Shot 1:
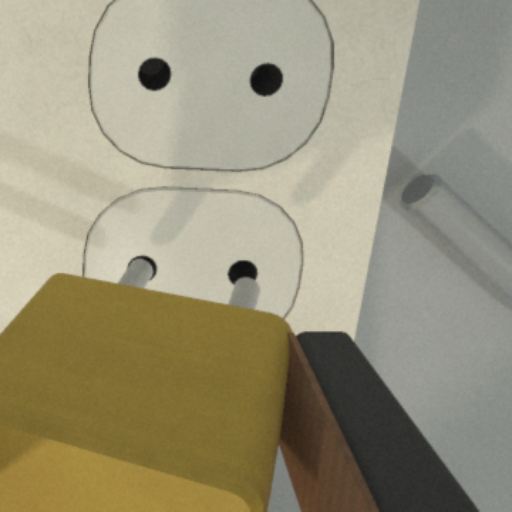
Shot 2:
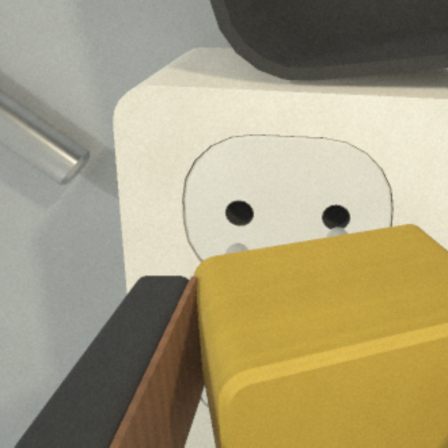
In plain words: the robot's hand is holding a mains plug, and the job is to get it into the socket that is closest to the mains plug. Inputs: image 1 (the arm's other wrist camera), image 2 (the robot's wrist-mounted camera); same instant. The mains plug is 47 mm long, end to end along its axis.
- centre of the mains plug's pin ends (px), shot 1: (193, 277)
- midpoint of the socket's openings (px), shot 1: (192, 271)
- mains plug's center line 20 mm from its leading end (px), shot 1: (159, 347)
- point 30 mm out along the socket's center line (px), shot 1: (215, 370)
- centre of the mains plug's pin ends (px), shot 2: (287, 244)
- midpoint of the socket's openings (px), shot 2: (287, 215)
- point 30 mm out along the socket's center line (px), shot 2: (266, 309)
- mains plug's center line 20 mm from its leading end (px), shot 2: (319, 296)
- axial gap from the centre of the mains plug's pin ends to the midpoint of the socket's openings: 7 mm
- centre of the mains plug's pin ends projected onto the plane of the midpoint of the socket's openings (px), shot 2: (291, 226)
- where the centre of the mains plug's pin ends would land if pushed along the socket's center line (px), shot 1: (189, 259)
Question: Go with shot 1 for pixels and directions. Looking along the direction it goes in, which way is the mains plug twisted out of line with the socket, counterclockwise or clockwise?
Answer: It's twisted 2.8° counterclockwise out of line.
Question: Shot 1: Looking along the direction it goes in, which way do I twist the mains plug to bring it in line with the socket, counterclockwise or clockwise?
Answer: Twist it 2.8° clockwise.
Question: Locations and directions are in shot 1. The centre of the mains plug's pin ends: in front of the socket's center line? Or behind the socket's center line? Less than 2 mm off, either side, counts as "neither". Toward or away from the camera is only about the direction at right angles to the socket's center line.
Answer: in front
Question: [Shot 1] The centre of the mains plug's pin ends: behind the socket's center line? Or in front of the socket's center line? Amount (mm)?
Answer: 3 mm in front
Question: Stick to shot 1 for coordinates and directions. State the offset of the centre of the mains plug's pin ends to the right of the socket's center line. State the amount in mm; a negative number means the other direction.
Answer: 0
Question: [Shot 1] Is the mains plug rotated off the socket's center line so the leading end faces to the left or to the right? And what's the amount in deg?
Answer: 20.7 deg right
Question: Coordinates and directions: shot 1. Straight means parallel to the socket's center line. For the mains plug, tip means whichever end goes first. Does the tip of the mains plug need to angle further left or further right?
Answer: Further left
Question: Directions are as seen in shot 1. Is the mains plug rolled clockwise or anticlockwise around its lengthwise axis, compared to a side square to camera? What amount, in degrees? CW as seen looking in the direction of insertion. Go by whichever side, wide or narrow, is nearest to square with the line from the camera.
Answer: 19.7 deg anticlockwise
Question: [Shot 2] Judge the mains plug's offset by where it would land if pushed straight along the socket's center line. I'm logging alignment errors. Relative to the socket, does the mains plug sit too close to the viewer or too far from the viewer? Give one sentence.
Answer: It sits too far from the viewer.
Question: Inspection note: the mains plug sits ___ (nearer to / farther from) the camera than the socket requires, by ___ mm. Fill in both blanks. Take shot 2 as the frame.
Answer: Farther from, 2 mm
